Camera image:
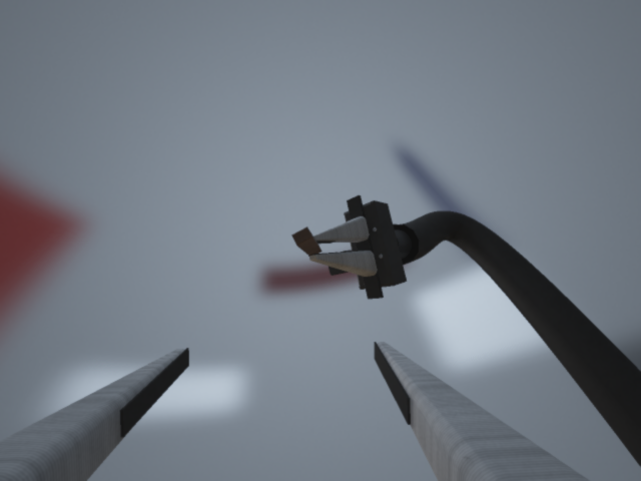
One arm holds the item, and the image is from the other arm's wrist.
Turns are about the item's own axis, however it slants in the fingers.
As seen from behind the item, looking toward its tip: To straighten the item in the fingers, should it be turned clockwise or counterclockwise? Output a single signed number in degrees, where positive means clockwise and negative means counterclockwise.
-17
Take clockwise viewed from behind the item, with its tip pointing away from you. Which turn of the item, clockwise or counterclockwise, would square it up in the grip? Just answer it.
counterclockwise
